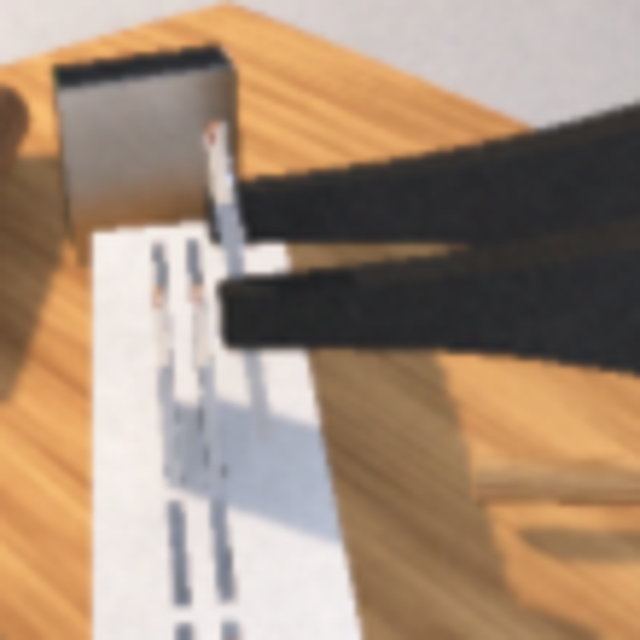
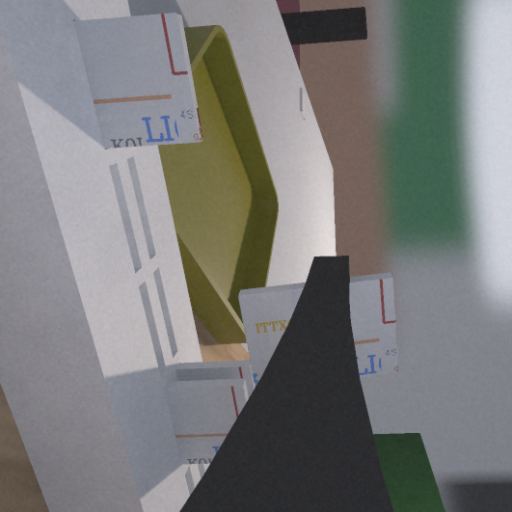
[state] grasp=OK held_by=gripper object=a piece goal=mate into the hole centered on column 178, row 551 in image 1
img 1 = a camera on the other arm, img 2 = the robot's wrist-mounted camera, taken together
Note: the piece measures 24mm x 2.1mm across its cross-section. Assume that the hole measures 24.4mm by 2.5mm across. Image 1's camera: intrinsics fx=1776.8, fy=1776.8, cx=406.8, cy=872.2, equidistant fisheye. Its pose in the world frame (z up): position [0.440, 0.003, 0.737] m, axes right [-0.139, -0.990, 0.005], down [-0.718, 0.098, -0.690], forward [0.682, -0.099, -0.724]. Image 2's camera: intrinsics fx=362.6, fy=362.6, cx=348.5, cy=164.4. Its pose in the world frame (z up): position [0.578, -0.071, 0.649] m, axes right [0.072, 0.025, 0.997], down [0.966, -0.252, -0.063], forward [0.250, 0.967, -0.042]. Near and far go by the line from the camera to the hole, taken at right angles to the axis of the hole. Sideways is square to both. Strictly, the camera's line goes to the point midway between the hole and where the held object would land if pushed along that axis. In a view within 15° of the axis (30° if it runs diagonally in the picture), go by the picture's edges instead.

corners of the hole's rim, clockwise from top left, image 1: (165, 501), (183, 500), (191, 606), (172, 608)
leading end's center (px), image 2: (247, 342)
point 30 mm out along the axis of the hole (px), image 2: (285, 308)
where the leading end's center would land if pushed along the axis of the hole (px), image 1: (267, 546)
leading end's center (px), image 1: (258, 390)
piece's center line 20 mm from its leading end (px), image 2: (340, 330)
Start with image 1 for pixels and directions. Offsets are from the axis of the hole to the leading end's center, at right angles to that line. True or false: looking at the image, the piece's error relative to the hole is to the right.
True
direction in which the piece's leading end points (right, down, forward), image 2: [-0.99, 0.10, -0.06]
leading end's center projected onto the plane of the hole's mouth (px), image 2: (137, 346)
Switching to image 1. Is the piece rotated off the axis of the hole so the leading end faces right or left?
right
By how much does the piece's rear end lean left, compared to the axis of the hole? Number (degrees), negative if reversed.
6
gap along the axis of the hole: 24.3 mm
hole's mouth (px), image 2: (166, 313)
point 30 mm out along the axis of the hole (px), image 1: (160, 356)
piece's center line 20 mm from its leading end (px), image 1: (234, 250)
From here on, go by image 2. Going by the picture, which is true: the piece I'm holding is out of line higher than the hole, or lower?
lower
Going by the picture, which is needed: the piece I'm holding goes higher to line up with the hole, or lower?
higher
